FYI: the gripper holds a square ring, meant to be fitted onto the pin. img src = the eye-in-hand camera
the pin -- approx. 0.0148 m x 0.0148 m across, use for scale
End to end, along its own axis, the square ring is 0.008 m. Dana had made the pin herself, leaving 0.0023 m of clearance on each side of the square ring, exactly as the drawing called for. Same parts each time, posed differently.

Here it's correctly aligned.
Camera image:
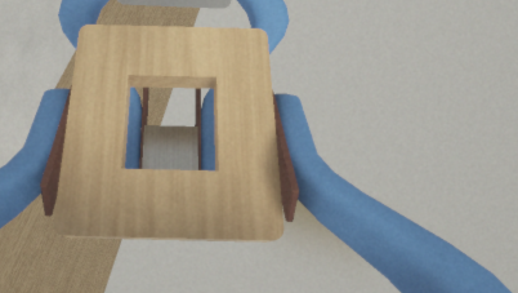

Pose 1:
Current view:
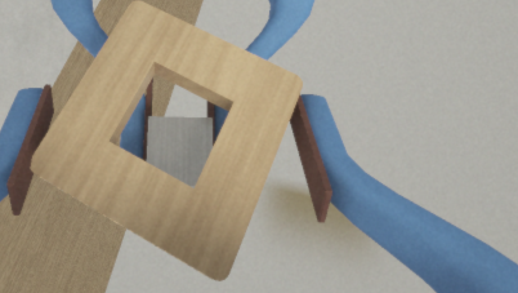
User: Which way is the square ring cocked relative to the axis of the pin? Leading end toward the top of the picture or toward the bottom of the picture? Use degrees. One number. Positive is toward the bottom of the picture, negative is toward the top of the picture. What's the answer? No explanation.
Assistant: -1

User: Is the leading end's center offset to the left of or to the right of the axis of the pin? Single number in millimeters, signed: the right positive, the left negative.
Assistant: -2

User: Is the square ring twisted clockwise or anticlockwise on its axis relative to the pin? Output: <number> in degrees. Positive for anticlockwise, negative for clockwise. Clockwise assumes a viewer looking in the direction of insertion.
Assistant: -26
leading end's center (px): (172, 130)

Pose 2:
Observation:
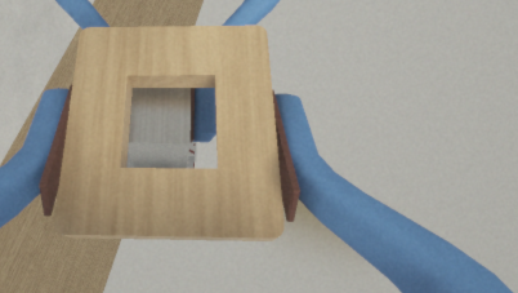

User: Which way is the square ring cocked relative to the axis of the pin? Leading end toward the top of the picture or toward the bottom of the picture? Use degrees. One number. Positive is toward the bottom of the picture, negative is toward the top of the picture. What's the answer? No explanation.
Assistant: 2

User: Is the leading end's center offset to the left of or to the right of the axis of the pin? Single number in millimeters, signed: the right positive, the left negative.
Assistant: 3

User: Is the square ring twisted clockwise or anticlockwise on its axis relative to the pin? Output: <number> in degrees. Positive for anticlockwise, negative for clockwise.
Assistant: 0
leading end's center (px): (172, 129)

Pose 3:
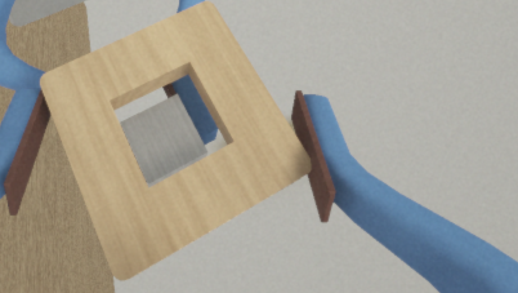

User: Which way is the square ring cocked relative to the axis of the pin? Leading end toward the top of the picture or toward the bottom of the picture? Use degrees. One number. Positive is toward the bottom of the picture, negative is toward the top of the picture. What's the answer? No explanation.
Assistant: 0

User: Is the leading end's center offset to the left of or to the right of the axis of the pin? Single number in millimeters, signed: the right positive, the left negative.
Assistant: 2

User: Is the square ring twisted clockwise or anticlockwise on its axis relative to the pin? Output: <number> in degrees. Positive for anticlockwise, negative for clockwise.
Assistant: 0
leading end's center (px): (170, 130)

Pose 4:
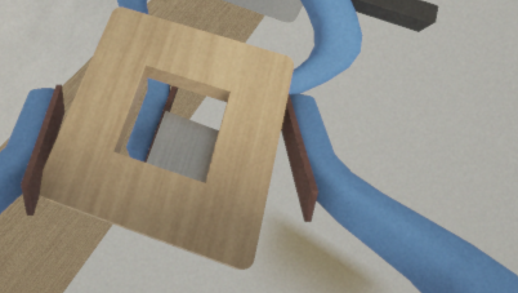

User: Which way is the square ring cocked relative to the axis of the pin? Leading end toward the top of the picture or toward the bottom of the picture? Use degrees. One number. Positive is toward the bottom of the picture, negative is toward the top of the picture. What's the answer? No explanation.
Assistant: 1

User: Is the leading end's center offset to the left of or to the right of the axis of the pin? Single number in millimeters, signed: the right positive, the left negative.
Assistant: -3

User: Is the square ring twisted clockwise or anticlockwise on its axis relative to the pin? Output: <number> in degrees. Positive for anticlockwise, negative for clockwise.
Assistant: 2
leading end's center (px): (173, 130)

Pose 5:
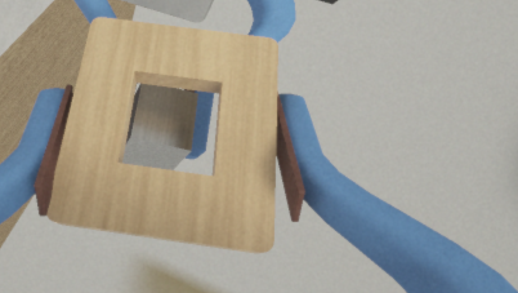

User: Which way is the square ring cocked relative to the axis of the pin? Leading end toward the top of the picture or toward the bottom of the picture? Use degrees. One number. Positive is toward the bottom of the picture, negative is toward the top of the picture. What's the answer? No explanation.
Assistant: -6

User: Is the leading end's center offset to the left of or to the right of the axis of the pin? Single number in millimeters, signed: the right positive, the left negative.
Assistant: -1

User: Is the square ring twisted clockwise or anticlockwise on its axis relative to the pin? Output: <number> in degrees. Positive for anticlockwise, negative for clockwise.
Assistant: 2
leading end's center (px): (172, 130)
